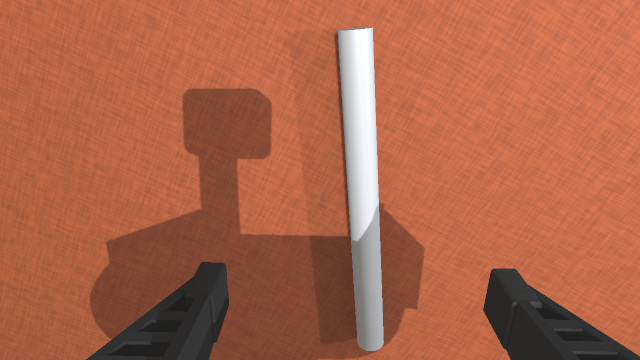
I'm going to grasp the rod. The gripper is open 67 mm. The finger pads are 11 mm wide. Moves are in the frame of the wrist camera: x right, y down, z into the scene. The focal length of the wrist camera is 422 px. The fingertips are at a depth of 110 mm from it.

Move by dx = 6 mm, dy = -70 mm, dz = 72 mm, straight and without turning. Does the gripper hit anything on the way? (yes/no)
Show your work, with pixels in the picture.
Path of the gripper's tip: [357, 287] to [355, 80]
Height above the table: 131 mm to 38 mm
Nothing is in the way.
Answer: no
